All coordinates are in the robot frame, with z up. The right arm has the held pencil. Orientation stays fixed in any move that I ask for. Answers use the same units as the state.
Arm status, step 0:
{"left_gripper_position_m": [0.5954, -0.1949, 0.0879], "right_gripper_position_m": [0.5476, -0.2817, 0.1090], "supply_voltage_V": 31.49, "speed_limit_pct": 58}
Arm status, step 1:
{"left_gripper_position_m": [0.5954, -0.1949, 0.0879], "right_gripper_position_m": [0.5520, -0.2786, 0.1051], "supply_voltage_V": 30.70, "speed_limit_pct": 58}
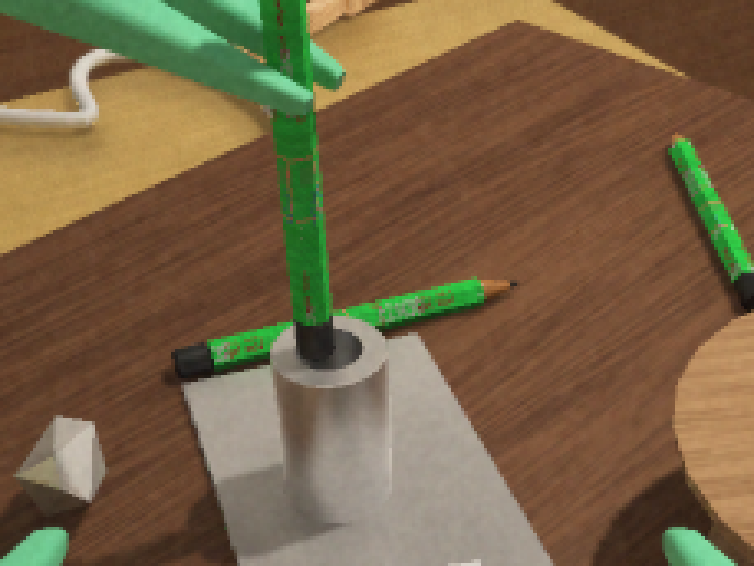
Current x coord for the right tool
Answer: 0.5520 m

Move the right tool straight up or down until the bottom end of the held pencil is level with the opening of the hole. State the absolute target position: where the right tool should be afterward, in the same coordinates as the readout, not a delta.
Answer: [0.5520, -0.2786, 0.1049]

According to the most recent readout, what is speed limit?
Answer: 58%

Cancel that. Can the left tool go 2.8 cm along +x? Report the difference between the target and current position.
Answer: [0.0280, 0.0000, 0.0000]

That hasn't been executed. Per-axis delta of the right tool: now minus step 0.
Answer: [0.0044, 0.0031, -0.0039]
